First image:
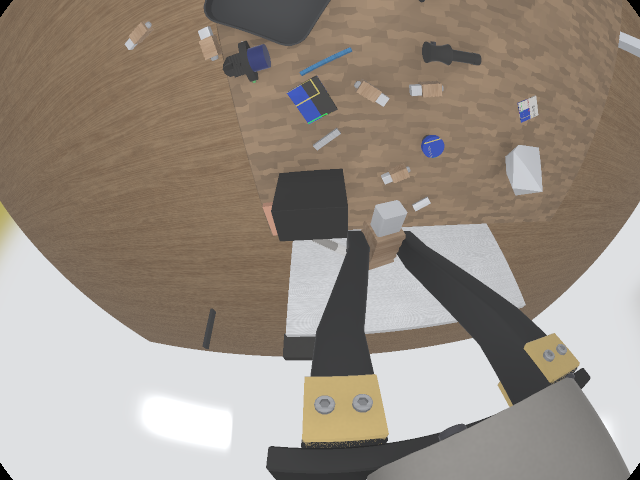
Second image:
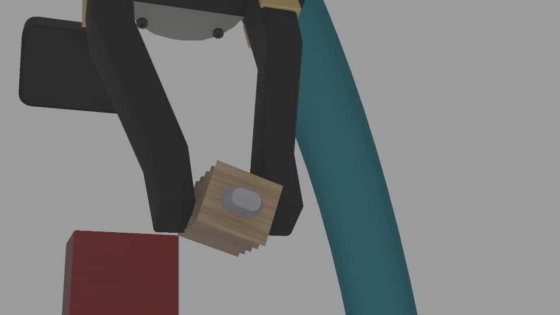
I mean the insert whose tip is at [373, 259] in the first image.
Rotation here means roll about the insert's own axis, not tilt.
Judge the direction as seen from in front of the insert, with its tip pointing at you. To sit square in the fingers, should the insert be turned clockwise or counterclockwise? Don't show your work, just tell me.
counterclockwise
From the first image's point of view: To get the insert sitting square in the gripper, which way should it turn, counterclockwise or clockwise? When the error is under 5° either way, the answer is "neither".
clockwise
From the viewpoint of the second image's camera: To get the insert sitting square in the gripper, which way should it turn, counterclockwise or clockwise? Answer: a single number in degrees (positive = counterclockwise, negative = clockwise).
+18
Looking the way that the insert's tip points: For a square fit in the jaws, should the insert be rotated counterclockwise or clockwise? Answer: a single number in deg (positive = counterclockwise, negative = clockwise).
-18
